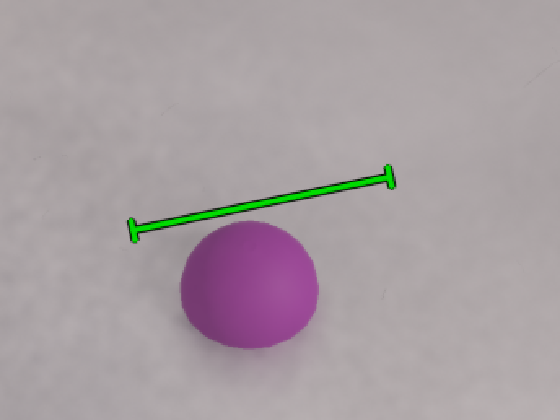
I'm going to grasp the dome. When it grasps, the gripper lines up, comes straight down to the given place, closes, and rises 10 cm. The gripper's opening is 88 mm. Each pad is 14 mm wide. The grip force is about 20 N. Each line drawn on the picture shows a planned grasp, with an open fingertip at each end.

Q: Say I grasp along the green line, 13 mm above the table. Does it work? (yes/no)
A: no
